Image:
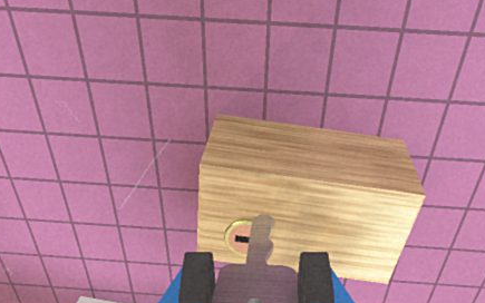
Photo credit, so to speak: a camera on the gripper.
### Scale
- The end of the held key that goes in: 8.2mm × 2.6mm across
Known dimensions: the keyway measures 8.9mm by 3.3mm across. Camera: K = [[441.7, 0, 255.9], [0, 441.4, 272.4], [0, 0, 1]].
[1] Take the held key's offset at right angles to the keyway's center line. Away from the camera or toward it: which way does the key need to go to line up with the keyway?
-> away
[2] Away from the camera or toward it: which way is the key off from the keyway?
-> toward
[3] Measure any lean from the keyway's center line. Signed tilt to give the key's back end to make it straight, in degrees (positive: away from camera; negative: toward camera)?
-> +6.3°
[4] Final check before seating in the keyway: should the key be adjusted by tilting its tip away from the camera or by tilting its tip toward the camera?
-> It should be adjusted by tilting its tip 6.3° toward the camera.
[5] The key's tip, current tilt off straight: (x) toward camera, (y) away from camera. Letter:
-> y
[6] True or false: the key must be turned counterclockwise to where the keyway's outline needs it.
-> False
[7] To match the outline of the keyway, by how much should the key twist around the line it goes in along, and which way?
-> Clockwise, 6.6°.
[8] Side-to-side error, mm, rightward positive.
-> 6 mm
